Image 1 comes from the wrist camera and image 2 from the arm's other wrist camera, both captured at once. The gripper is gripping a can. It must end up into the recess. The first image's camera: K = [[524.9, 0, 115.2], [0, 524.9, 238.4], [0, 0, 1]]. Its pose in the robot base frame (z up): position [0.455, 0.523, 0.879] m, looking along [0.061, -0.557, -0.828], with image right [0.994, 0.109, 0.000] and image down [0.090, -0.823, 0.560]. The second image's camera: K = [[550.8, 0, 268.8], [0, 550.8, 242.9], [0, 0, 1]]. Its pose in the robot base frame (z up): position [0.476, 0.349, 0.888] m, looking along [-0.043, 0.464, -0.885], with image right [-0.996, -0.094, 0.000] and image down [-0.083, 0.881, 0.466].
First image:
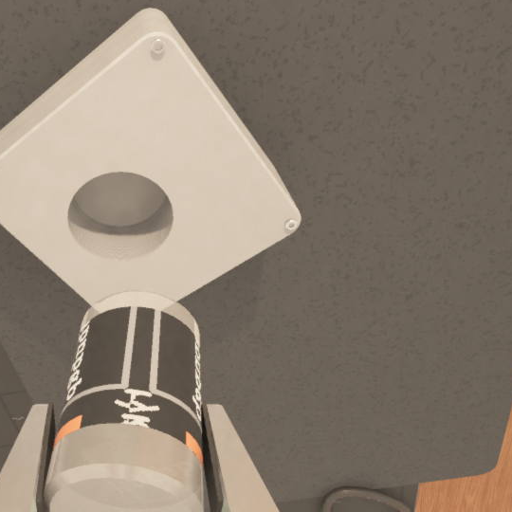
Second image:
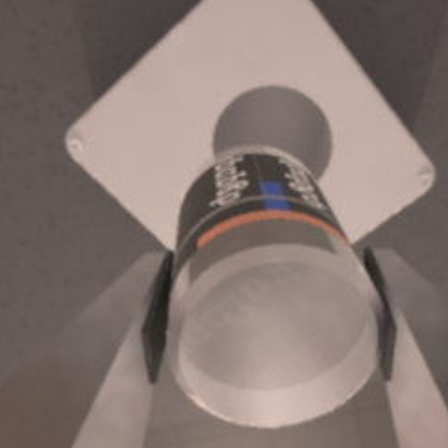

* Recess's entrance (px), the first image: (120, 219)
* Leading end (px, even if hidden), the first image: (140, 330)
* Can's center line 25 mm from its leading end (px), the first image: (133, 396)
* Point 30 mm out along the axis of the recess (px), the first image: (121, 263)
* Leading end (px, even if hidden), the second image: (251, 212)
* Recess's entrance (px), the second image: (272, 146)
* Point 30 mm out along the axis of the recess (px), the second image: (272, 176)
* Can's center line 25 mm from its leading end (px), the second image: (260, 256)
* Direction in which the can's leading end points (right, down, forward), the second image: [-0.11, -0.44, 0.89]
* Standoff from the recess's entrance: 62 mm
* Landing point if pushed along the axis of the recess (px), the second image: (256, 140)
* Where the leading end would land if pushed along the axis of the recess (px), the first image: (134, 224)
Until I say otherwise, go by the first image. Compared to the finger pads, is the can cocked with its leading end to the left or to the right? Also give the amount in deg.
6° right
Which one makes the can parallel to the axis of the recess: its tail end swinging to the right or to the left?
Right
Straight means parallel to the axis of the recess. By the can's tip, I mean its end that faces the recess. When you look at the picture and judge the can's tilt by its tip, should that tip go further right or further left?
The tip should go further left.
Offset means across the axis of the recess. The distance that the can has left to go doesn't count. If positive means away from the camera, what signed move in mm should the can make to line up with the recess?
-3 mm
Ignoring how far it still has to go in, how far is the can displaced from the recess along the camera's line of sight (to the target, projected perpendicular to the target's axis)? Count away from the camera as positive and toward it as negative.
+3 mm
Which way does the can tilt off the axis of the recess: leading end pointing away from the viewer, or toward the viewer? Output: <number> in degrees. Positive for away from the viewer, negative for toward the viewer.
-1
